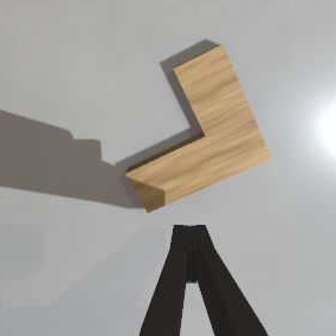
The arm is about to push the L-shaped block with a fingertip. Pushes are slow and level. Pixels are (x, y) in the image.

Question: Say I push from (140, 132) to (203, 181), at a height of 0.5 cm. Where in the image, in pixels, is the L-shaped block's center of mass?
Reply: (201, 139)

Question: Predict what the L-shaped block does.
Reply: It slides, and turns counterclockwise by about 50° (seen from above).
